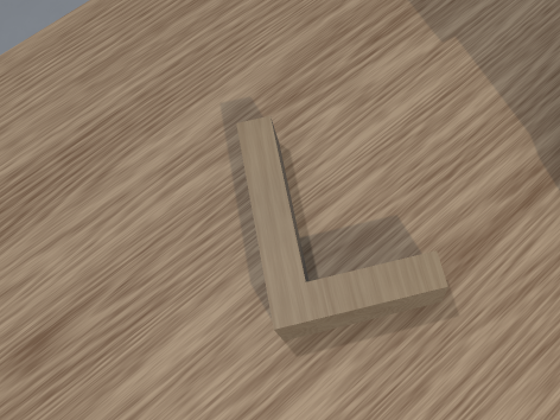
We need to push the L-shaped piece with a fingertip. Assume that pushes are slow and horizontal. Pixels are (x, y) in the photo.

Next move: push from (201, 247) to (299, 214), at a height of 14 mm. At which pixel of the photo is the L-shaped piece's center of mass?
(311, 247)

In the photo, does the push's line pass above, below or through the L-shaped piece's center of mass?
Above it

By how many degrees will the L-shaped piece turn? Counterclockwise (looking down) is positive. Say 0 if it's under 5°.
-15
